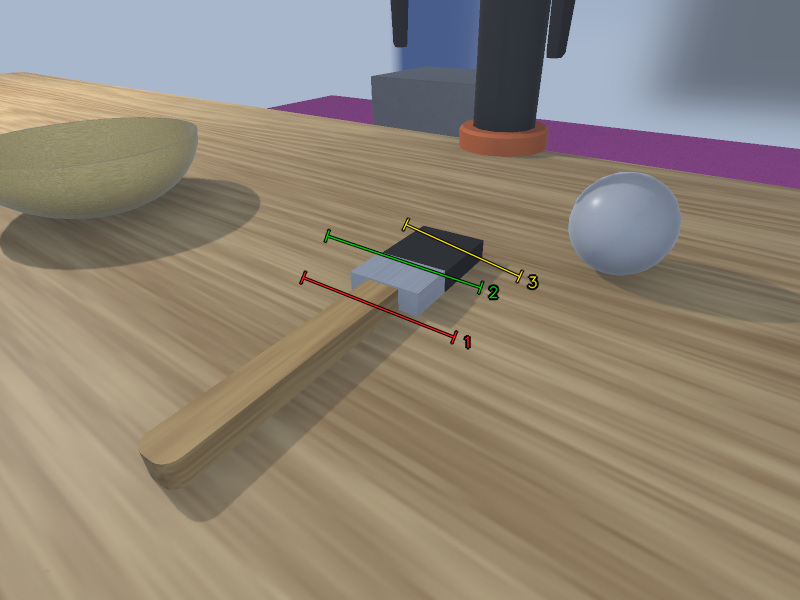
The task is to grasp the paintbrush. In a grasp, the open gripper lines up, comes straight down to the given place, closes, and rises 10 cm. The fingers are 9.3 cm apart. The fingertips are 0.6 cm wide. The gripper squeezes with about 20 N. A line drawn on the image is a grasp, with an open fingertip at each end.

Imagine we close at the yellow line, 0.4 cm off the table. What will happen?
It slips out as the fingers close.
